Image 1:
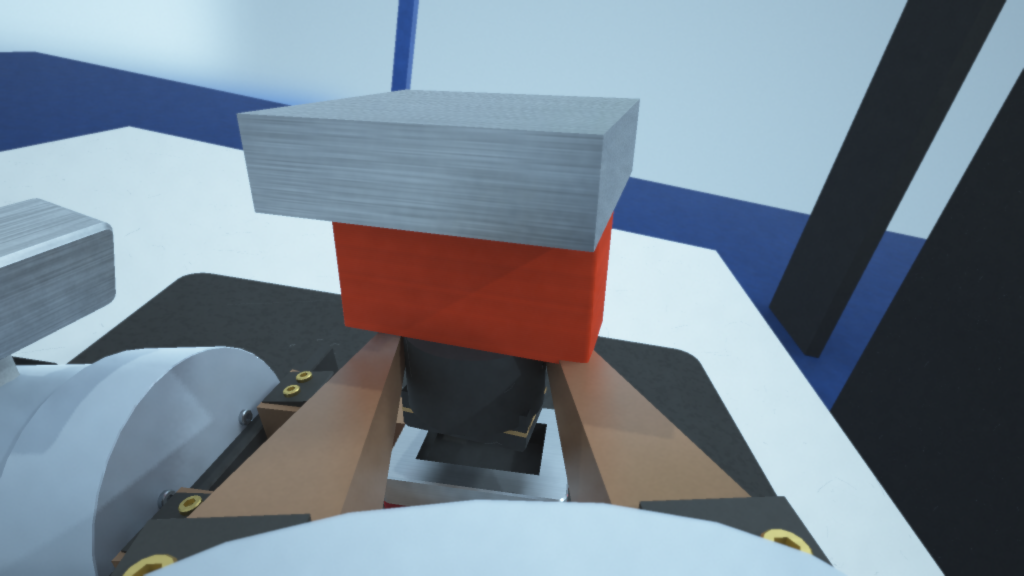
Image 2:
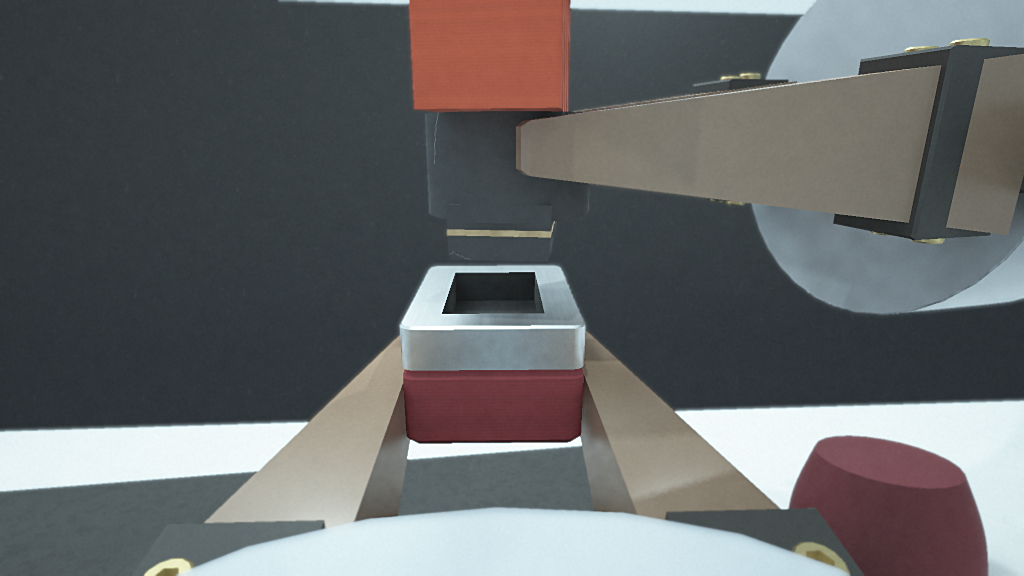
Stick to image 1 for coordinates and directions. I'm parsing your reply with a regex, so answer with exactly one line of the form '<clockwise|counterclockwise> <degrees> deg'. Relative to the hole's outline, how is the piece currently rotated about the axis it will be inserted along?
clockwise 8 deg
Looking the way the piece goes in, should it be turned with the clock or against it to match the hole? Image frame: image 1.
Against it
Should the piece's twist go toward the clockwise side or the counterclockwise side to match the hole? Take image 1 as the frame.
counterclockwise
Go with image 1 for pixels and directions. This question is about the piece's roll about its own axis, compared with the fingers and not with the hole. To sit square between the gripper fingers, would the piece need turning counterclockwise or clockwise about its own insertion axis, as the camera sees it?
Counterclockwise
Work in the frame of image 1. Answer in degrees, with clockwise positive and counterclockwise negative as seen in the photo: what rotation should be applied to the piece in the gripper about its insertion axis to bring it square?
-21°
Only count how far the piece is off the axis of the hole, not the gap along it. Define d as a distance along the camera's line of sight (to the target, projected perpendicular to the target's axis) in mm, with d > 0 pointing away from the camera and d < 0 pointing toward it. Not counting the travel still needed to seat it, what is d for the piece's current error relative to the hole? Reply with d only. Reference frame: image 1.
-2.8
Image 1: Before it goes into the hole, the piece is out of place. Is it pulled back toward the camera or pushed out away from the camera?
Pulled back
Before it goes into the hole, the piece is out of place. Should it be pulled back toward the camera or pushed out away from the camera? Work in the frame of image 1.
Pushed out
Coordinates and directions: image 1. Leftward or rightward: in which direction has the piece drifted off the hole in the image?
Leftward
